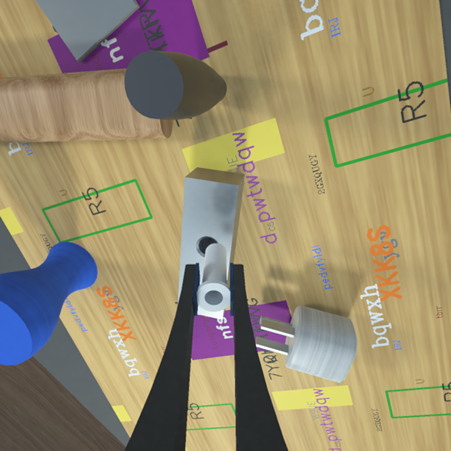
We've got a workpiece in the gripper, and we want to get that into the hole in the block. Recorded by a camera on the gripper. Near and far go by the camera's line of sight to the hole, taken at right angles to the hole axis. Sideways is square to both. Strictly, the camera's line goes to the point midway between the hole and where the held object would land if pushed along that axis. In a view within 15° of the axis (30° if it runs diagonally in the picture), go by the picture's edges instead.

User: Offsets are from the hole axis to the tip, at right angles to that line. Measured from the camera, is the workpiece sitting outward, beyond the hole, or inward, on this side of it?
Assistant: Inward
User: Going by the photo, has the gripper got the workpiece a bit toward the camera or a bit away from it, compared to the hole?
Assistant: A bit toward the camera, 7.5 mm.
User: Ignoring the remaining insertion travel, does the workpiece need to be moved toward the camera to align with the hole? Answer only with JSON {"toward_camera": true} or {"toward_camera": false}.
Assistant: {"toward_camera": false}
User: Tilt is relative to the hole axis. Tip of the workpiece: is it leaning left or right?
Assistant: Left.
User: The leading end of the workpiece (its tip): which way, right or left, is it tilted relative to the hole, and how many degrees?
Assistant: Left, 11°
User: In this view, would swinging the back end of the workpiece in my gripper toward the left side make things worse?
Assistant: No
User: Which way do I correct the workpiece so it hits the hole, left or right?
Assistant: left
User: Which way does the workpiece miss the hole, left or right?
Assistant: right
